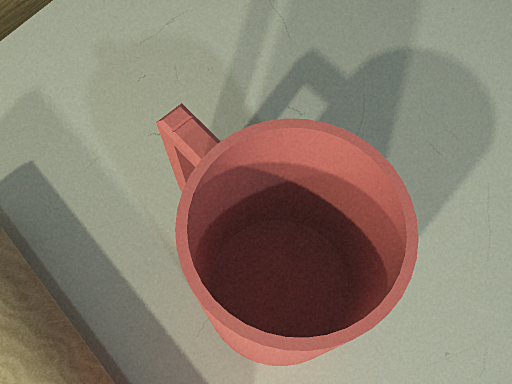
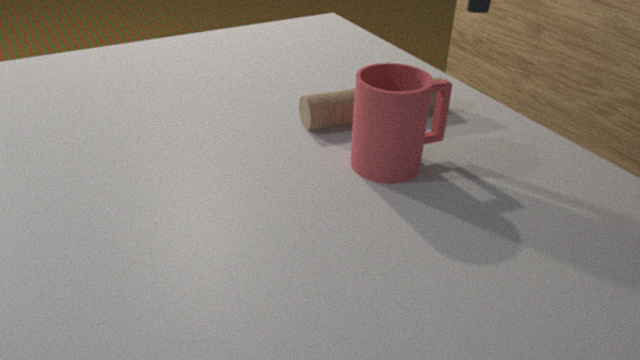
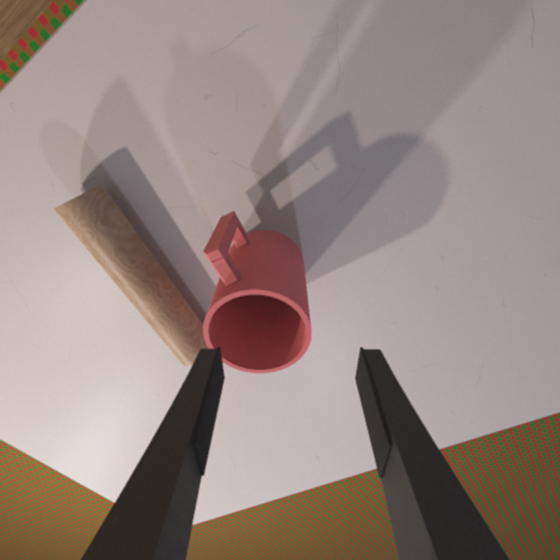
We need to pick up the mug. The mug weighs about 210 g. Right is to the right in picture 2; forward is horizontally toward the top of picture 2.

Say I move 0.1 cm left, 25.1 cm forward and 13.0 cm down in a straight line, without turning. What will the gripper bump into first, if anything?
Nothing
